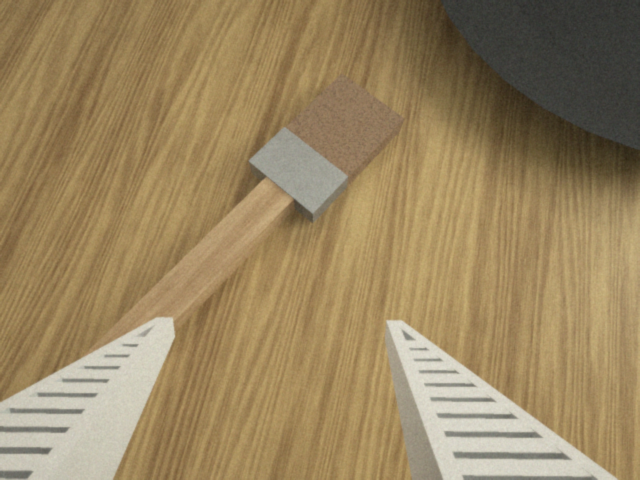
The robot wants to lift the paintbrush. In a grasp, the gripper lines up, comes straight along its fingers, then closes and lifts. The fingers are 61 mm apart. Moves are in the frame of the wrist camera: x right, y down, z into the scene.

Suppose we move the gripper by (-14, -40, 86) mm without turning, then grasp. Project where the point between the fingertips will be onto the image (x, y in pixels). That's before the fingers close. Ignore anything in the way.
(268, 209)

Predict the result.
It slips out of the fingers as they lift.

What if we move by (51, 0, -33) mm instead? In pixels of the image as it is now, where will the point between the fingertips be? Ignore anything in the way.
(507, 359)

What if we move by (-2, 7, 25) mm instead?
(281, 334)

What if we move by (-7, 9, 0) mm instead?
(254, 358)

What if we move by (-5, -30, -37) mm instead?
(239, 217)

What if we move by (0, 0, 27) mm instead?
(286, 312)

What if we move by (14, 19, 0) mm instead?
(329, 394)

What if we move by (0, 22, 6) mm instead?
(281, 397)
